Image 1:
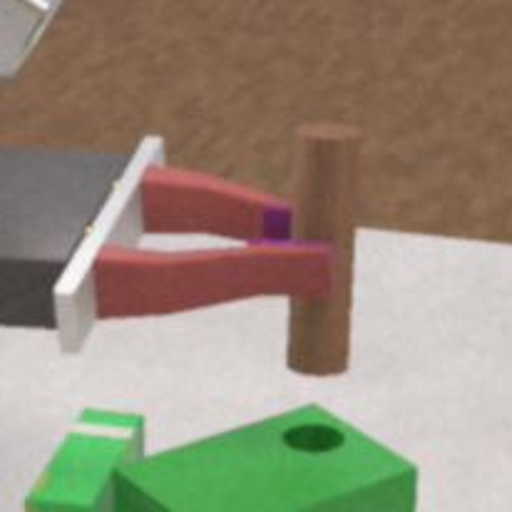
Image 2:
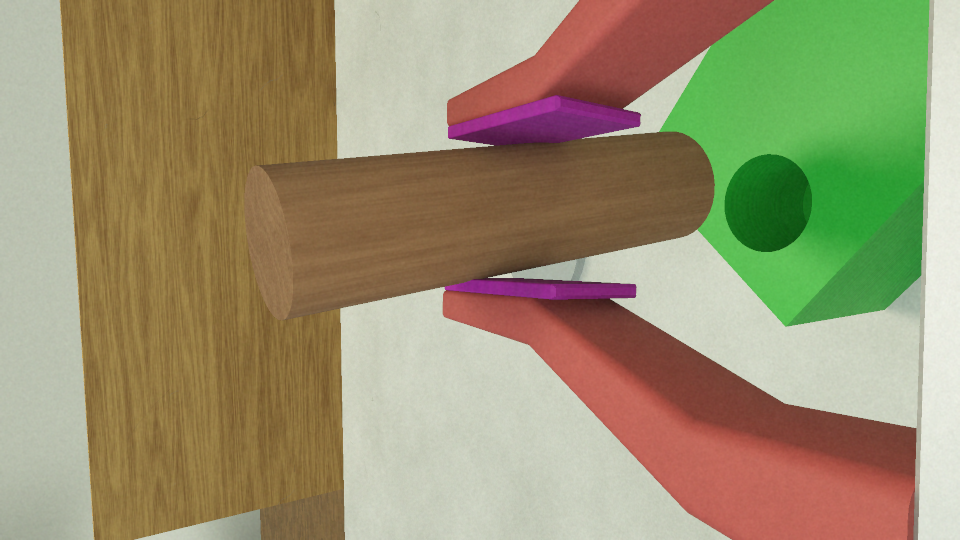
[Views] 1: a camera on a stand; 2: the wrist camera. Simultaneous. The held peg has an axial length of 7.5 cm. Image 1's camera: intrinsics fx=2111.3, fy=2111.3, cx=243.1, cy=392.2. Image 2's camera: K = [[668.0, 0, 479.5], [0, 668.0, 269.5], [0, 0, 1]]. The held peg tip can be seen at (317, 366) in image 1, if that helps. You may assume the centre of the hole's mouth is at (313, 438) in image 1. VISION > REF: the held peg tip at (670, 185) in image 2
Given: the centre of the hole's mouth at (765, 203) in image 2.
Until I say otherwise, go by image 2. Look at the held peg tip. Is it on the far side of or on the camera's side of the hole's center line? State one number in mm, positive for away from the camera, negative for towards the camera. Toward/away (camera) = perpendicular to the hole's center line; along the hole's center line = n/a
1.4
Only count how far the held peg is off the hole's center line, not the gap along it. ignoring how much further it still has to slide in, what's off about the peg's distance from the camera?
it's too far
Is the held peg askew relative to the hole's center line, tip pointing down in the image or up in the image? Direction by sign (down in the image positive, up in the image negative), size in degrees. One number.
-6
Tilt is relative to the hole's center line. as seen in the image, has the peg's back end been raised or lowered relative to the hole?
it's been lowered.
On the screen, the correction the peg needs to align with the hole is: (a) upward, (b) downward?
(b) downward
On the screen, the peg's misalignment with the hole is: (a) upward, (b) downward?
(a) upward
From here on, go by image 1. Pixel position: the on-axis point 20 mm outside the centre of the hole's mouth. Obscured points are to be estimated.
(315, 382)
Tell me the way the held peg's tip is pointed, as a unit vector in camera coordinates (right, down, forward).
[-0.03, 0.94, 0.35]
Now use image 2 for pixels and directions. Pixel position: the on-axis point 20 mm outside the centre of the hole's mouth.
(701, 203)
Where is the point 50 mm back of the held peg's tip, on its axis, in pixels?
(437, 219)
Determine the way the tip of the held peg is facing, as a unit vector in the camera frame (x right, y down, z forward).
[0.83, -0.17, 0.52]
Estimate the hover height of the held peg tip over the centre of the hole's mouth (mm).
27.3 mm
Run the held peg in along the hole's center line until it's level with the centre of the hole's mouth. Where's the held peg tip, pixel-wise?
(760, 186)
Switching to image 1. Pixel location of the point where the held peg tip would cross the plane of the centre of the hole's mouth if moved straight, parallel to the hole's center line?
(315, 443)
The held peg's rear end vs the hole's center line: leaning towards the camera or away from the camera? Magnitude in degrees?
away, 6°
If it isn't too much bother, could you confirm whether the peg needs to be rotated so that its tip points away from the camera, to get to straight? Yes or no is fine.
Yes
